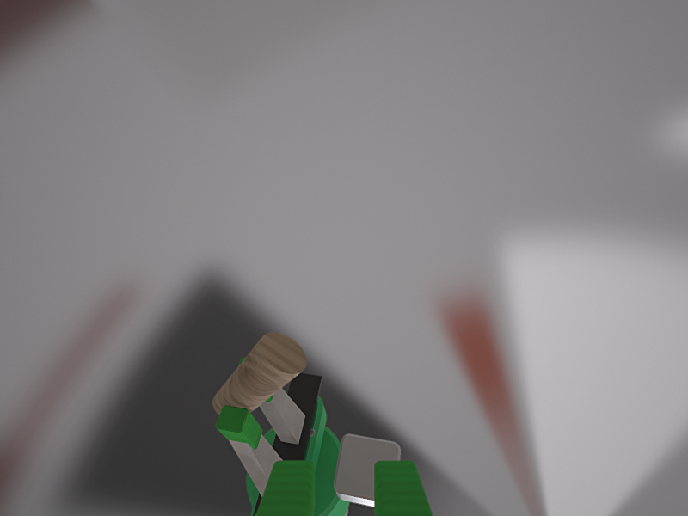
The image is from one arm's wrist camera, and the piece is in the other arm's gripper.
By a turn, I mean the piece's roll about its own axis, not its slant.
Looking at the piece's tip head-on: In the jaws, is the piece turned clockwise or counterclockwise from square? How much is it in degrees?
14° clockwise
